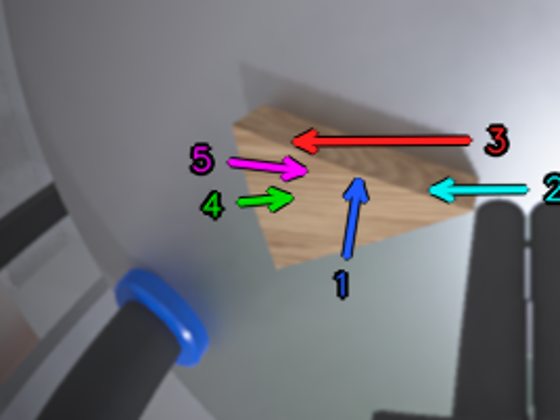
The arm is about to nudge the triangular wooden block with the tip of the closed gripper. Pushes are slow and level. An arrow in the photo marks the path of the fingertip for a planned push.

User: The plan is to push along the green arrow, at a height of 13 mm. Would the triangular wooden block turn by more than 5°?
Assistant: No.
